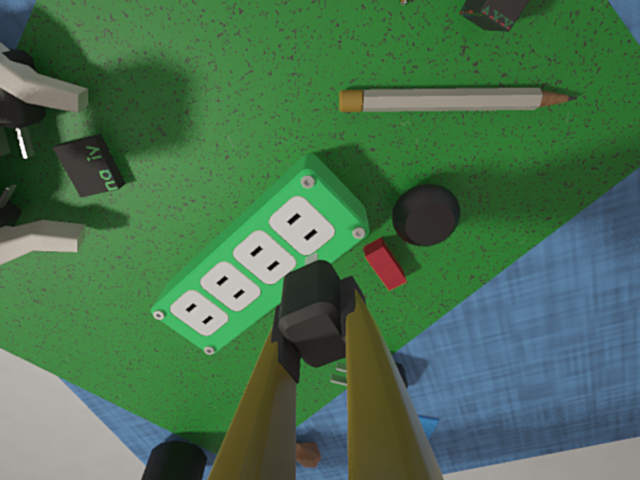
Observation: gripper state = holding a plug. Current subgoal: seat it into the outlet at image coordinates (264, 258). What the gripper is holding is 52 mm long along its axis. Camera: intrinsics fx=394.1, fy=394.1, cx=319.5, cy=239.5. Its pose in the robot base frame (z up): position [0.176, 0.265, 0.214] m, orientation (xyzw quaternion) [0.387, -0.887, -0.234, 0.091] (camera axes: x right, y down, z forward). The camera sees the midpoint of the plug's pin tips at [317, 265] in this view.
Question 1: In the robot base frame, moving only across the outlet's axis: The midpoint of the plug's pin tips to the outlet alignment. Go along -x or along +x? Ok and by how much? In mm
+x, 12.8 mm

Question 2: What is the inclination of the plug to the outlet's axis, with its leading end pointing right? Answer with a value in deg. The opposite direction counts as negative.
-2.2

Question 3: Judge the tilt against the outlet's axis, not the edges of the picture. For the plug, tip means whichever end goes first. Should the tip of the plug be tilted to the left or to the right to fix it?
The tip should be tilted to the right.

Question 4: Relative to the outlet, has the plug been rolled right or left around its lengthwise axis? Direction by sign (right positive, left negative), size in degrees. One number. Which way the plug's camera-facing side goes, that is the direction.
16.0

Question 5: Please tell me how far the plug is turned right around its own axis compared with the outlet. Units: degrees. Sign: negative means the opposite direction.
16.0

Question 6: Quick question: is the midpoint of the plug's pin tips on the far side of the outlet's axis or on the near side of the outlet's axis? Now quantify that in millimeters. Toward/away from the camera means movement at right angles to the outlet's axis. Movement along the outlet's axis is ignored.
Near side, 15.6 mm

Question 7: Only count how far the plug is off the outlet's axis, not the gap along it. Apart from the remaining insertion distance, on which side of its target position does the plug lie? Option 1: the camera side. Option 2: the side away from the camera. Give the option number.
1

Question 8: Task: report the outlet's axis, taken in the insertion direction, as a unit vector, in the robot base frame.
[0.00, 0.00, -1.00]

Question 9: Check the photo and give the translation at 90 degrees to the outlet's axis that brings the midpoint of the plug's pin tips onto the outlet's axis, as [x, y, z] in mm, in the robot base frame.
[12.8, 29.1, 0.0]

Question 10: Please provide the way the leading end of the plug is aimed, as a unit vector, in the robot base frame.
[0.04, 0.01, -1.00]

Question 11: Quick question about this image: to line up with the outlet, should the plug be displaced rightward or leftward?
It should be displaced leftward.

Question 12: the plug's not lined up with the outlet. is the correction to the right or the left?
to the left

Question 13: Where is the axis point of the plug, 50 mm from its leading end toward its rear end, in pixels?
[319, 339]

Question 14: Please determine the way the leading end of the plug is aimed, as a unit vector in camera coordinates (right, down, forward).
[-0.02, -0.51, 0.86]

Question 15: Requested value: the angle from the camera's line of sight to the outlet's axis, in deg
32.9°

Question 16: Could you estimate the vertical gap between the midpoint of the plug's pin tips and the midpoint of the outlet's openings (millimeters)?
22.9 mm

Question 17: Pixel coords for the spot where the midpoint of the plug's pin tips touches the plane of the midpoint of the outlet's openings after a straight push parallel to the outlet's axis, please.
[318, 242]

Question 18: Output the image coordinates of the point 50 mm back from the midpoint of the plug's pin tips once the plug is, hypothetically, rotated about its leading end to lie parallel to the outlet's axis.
[314, 336]
